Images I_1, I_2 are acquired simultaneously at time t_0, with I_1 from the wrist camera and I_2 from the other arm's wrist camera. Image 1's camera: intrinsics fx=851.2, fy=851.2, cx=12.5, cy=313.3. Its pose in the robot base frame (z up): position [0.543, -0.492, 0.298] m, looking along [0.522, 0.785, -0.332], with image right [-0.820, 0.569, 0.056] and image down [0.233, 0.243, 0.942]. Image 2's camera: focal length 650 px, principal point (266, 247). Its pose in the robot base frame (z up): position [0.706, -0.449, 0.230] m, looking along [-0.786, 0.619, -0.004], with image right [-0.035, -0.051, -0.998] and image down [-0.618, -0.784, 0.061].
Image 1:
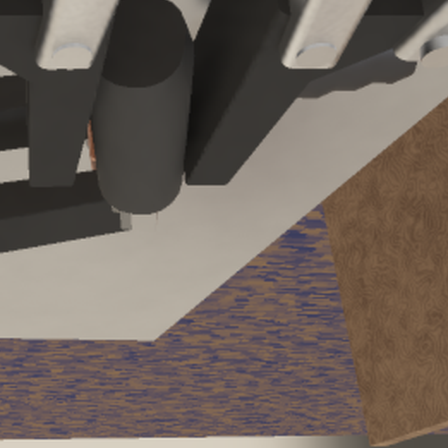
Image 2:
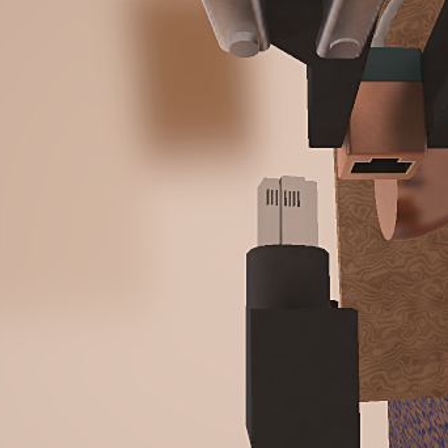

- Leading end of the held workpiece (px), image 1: (142, 203)
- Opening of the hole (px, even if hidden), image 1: (126, 119)
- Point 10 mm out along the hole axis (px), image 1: (124, 94)
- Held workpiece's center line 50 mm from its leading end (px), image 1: (139, 64)
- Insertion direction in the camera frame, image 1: [0.15, 0.26, 0.95]
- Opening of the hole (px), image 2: (380, 167)
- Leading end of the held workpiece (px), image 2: (286, 183)
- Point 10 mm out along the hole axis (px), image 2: (382, 212)
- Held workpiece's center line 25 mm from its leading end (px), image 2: (287, 298)
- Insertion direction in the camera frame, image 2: [0.00, -0.98, 0.22]
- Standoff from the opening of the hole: 3.1 mm
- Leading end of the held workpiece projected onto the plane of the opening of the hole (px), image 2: (286, 170)
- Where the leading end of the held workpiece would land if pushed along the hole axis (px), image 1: (142, 209)
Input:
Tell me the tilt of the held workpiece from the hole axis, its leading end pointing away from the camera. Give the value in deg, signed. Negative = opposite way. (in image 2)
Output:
0
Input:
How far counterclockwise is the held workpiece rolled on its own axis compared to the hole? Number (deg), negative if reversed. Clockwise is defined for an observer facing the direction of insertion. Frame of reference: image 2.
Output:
-12
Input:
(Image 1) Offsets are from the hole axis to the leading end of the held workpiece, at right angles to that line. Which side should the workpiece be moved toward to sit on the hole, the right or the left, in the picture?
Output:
left
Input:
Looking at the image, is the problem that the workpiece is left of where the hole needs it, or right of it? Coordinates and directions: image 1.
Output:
It's right of it.
